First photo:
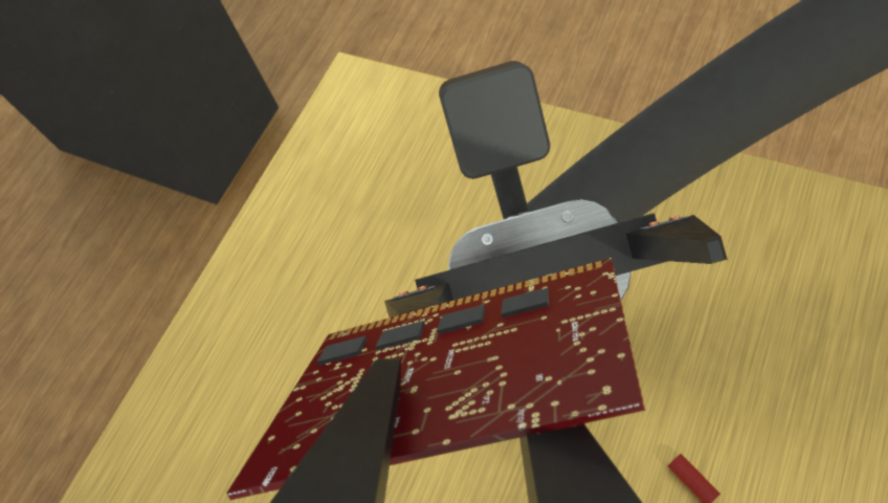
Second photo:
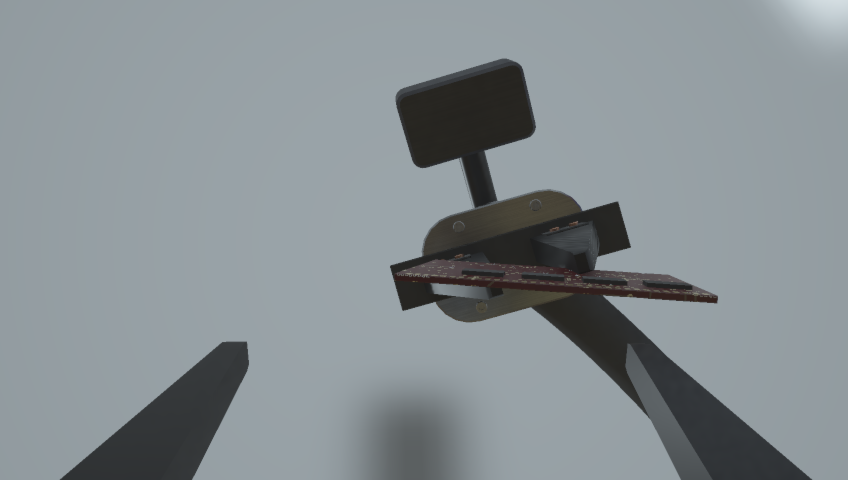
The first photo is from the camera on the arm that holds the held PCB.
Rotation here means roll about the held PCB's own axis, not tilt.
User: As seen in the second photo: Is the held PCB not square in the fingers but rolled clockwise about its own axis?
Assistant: Yes
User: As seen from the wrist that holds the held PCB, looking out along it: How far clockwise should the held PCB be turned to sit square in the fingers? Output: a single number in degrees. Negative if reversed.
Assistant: 19.2
